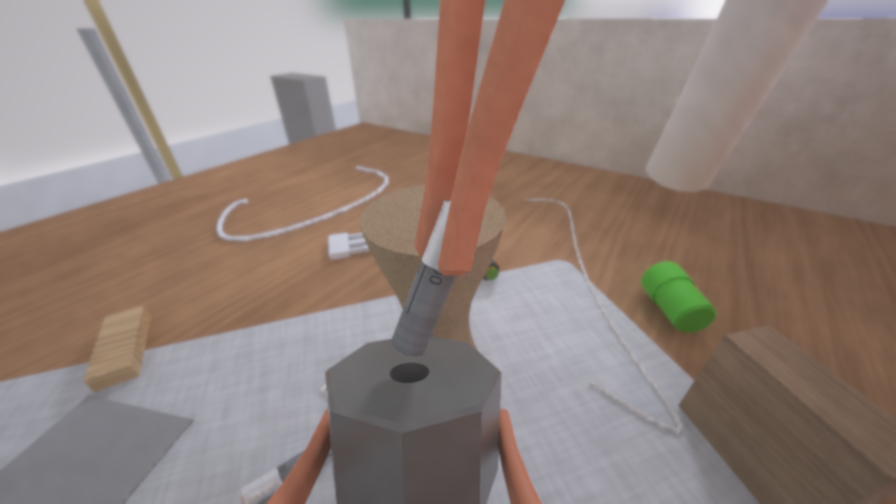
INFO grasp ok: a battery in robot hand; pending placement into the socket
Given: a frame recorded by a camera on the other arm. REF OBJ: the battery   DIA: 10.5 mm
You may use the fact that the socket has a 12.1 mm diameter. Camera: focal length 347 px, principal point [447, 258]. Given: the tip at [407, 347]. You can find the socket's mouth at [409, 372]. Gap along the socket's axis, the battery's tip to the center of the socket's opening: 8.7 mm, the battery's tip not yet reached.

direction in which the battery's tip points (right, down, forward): [-0.36, 0.91, 0.19]
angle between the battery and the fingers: 10.7°
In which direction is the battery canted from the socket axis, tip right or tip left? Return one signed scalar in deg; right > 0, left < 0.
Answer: -21.0
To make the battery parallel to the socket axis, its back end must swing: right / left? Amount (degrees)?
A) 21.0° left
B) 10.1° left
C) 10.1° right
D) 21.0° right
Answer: A
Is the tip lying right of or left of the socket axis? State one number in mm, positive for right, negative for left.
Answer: 0
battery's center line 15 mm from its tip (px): [425, 301]
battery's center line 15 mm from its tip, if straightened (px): [406, 298]
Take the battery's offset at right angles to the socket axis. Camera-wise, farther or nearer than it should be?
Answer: Nearer
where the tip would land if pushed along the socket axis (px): [408, 374]
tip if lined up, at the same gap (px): [408, 345]
